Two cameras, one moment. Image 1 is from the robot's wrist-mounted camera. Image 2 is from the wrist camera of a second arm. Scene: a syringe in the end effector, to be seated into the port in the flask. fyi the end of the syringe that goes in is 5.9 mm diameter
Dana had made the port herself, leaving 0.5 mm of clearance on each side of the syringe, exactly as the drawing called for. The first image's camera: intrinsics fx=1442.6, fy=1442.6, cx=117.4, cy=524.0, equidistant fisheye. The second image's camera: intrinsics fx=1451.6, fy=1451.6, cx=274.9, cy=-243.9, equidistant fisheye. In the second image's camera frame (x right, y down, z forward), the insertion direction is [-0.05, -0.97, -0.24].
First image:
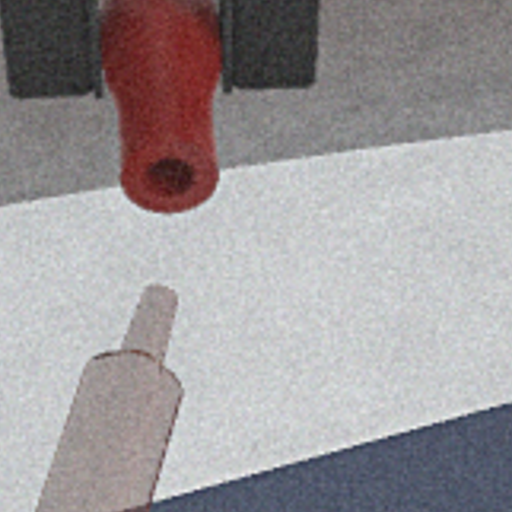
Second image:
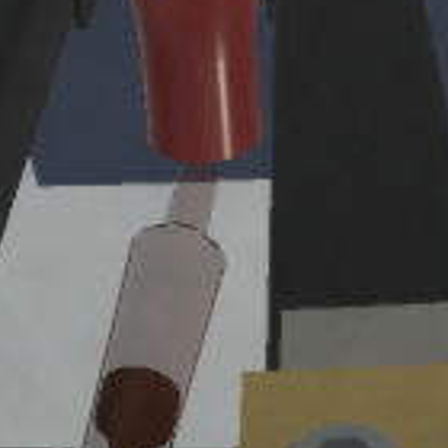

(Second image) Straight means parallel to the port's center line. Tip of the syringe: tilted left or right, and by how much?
Right by 16°
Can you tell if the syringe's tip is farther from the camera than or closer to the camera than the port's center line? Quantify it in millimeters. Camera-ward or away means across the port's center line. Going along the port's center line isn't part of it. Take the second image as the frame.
Farther, 11.1 mm
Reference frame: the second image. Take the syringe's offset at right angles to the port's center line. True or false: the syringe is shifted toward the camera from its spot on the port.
False
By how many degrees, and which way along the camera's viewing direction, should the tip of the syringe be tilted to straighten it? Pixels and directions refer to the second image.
6° away from the camera
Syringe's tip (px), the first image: (160, 296)
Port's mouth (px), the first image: (169, 177)
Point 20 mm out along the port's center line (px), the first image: (176, 287)
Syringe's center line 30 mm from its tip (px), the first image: (99, 488)
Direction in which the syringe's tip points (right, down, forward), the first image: [0.26, -0.84, 0.48]
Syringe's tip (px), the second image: (201, 168)
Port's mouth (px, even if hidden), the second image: (205, 135)
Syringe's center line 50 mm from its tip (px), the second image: (129, 438)
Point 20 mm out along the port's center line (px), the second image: (216, 277)
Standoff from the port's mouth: 10.7 mm
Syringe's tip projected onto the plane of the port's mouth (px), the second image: (195, 92)
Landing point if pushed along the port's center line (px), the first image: (157, 239)
